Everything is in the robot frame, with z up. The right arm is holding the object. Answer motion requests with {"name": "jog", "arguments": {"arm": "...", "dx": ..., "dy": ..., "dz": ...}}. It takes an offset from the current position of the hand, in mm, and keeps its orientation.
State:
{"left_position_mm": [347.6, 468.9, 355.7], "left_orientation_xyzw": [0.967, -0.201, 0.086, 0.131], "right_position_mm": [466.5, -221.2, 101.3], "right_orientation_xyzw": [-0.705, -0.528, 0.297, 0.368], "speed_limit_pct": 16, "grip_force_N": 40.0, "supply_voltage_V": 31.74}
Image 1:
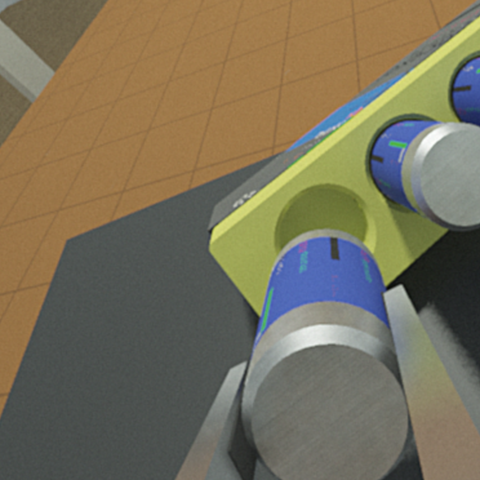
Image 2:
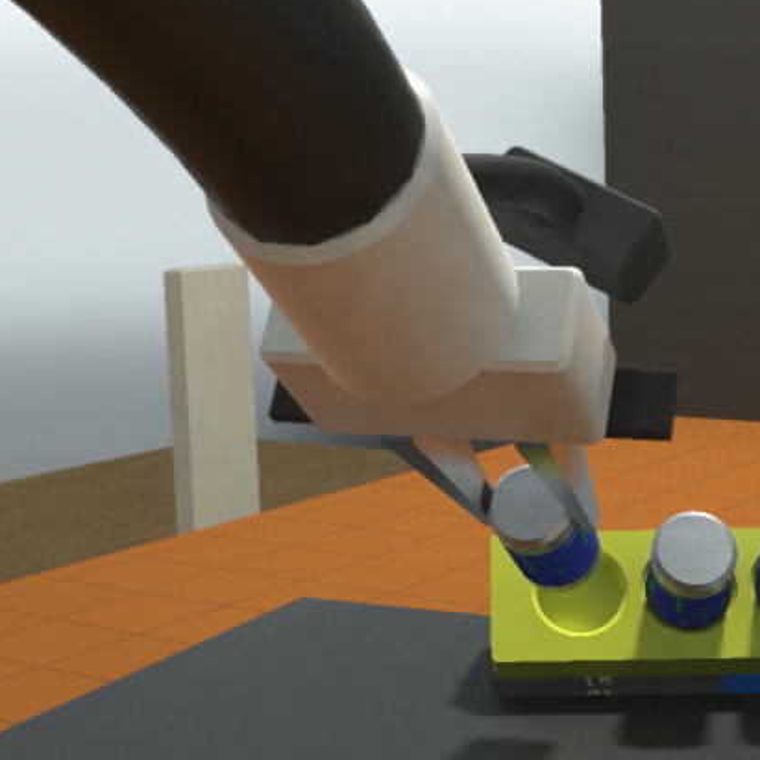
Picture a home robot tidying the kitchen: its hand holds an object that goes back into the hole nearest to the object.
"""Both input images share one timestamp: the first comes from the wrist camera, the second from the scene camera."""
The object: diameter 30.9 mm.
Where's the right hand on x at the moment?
466.5
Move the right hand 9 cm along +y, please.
{"name": "jog", "arguments": {"arm": "right", "dx": 0.0, "dy": 90.0, "dz": 0.0}}
